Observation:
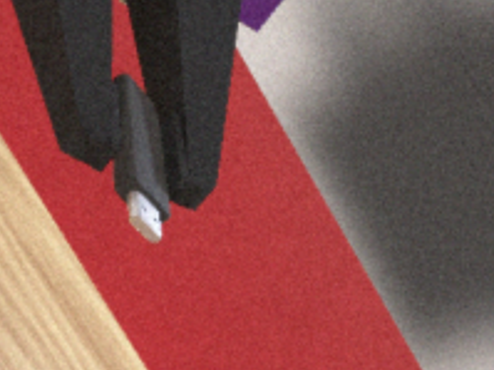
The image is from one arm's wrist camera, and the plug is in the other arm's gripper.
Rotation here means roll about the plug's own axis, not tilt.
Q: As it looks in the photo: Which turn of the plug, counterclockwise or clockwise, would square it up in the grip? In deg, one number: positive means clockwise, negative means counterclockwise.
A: -23

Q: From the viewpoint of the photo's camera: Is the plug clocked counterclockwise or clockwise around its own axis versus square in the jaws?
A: clockwise

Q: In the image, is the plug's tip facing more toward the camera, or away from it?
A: toward
